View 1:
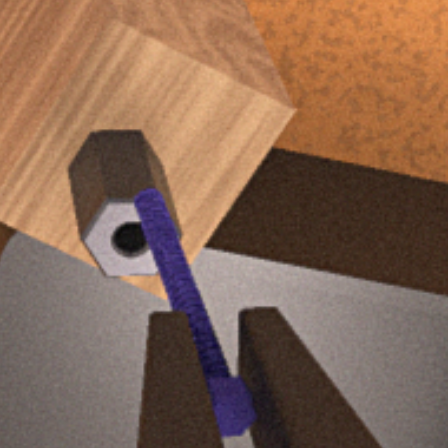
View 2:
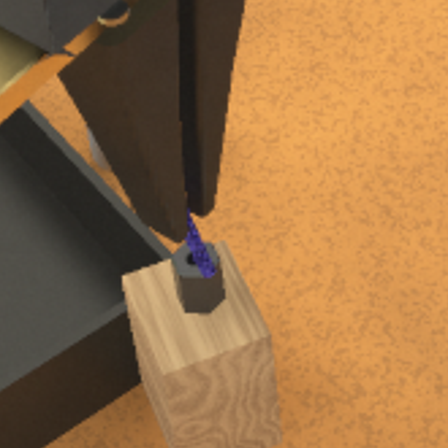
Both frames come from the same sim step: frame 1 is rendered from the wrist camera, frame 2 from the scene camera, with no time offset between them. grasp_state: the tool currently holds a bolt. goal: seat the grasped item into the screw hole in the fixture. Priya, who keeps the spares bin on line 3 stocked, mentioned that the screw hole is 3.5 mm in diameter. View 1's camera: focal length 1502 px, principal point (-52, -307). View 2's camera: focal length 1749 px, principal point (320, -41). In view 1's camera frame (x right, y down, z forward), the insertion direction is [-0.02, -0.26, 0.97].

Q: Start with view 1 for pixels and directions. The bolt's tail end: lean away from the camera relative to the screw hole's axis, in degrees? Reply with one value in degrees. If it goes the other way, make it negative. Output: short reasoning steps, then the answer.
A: Leading end at (147, 199)
20 mm back along its center line: (209, 364)
If it were straight, that would be at (183, 338)
The difference has a component of 35.0 px away from the camera
At about 10.01 px/mm, that's 35.0 / 10.01 = 3.5 mm
Its tail end leans asin(3.5 / 20) = 10° that way, so its leading end points toward the camera
Answer: 10
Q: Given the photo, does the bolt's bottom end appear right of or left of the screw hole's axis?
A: right
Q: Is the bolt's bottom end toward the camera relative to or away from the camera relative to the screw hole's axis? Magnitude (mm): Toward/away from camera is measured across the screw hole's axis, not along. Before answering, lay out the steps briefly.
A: View 1: leading end at (147, 199), screw hole at (131, 239)
View 2: leading end at (208, 271), screw hole at (195, 257)
Let g be the gap along the axis, d the offset away from view 1's camera, and s the offset to the right in view 1
s ≈ 2.5 mm
In view 1 it looks -3.3 mm out along the axis: 0.58 g + 0.81 d - 0.01 s = -3.3
In view 2 it looks 2.2 mm across the axis (right is positive): -0.83 d - 0.56 s = 2.2
Solving: g = 0.4 mm, d = -4.3 mm
Answer: toward, 4.3 mm
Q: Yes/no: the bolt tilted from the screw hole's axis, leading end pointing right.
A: no
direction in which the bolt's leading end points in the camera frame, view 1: [-0.14, -0.40, 0.91]
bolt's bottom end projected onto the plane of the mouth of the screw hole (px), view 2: (209, 273)
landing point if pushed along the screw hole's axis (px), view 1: (147, 196)
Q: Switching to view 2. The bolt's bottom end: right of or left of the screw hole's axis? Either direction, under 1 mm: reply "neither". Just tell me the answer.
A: right
